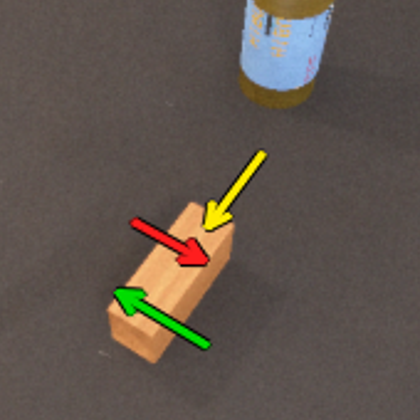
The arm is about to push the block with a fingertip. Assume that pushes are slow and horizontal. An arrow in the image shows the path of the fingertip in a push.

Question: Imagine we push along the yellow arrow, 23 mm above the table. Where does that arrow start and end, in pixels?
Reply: From (261, 154) to (208, 226)

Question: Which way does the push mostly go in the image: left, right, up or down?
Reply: down

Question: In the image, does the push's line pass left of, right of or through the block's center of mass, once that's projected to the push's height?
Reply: Through it

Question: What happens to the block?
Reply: It slides along with almost no turn.
